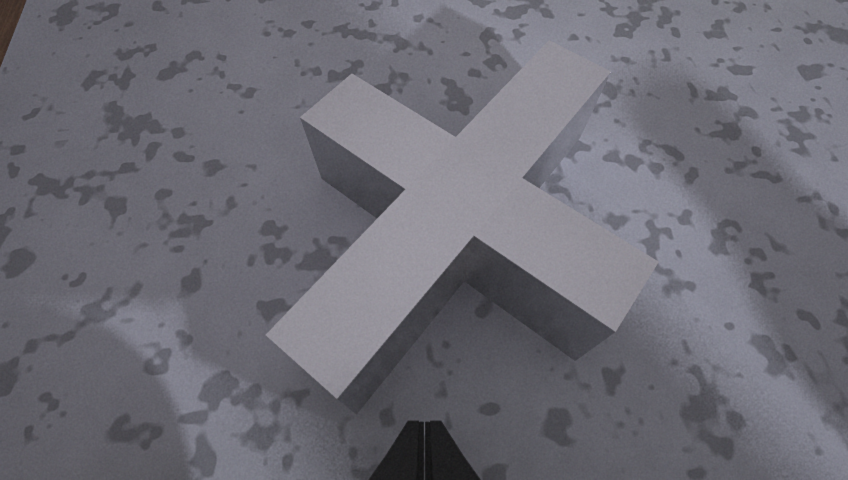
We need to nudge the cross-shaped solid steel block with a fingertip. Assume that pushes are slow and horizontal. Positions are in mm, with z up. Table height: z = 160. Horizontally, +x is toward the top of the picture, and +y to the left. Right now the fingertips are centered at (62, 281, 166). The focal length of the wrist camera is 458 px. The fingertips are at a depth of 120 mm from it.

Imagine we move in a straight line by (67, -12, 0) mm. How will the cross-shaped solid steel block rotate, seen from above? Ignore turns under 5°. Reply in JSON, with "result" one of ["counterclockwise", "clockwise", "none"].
{"result": "none"}

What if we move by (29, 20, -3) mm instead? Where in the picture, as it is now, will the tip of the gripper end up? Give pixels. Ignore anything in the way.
(356, 336)

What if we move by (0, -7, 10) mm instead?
(454, 440)

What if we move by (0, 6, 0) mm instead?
(402, 442)

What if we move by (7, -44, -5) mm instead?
(583, 416)
